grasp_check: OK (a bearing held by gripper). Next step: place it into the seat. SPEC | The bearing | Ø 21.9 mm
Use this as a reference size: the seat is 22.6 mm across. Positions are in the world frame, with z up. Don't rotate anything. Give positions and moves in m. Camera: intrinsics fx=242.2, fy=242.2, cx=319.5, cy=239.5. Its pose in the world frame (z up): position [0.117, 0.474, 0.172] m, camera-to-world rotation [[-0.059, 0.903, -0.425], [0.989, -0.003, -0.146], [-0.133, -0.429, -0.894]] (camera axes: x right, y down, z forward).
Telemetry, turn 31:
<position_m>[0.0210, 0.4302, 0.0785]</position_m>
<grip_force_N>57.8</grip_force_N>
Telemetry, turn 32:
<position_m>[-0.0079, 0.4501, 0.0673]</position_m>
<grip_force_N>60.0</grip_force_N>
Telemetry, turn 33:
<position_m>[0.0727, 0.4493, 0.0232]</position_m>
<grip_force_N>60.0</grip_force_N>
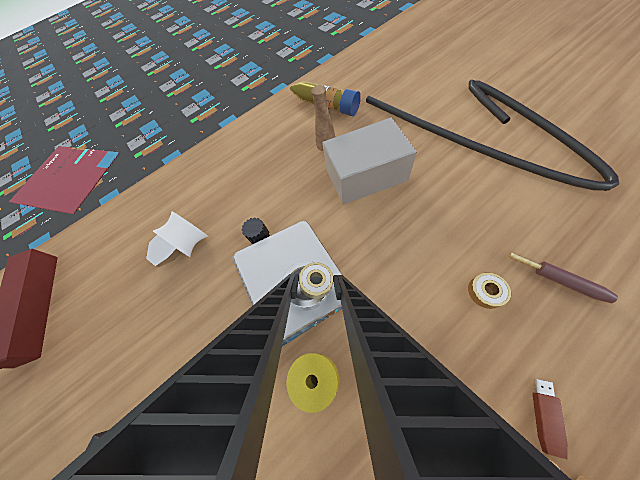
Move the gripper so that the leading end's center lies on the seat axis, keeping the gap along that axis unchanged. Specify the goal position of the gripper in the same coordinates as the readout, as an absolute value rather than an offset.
[0.0729, 0.4424, 0.0240]
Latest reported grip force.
60.0 N
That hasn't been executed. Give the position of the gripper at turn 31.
[0.0210, 0.4302, 0.0785]
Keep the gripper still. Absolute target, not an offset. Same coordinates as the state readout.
[0.0727, 0.4493, 0.0232]
